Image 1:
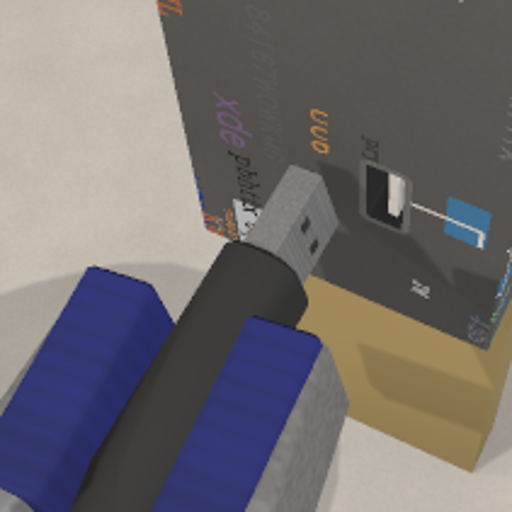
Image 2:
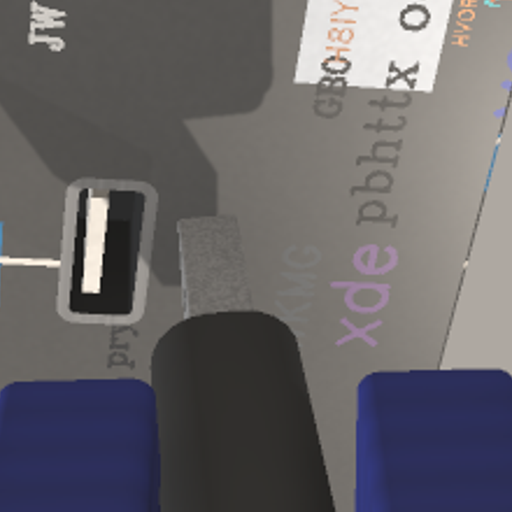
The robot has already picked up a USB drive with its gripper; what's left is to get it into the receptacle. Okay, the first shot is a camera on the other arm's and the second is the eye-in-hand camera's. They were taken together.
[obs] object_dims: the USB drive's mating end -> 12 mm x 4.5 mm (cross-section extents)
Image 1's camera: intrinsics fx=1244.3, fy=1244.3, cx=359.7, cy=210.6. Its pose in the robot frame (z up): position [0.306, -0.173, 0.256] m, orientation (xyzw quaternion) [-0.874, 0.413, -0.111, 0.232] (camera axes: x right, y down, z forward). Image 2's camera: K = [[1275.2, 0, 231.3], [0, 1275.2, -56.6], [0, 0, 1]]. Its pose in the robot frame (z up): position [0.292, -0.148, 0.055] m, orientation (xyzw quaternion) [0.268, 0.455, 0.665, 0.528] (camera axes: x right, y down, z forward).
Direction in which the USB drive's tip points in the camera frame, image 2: [-0.11, -0.39, 0.91]
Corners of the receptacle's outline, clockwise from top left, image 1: (366, 163), (405, 179), (401, 230), (365, 215)
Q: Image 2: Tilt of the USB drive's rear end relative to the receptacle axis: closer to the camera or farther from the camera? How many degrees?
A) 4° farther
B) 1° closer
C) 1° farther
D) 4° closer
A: D
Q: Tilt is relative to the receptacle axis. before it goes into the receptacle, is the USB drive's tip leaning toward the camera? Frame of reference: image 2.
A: no
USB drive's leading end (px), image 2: (210, 278)
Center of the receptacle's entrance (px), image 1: (384, 198)
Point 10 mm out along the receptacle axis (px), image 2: (103, 345)
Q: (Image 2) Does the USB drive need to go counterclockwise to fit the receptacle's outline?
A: No
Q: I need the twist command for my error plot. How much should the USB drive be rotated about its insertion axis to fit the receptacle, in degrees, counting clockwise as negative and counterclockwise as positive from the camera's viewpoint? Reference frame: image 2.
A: -9°
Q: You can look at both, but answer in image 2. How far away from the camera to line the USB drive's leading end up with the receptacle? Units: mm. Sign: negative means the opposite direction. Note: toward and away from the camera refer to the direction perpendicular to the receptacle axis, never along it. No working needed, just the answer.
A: -0.5
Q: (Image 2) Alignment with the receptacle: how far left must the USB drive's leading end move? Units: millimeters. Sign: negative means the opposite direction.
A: 8.1
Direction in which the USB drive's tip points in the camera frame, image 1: [0.46, -0.80, 0.38]
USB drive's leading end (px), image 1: (316, 193)
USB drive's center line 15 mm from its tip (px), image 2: (230, 419)
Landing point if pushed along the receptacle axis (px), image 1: (326, 175)
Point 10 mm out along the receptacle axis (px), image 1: (349, 262)
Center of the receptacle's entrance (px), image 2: (106, 253)
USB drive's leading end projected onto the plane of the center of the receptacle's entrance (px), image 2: (208, 254)
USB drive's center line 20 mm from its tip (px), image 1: (236, 327)
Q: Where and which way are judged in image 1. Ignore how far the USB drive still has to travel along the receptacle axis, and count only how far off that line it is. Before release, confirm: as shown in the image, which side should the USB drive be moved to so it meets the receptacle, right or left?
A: Right
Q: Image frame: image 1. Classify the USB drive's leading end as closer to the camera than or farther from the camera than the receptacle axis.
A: Farther
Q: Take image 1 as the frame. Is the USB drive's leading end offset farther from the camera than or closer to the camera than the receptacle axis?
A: Farther
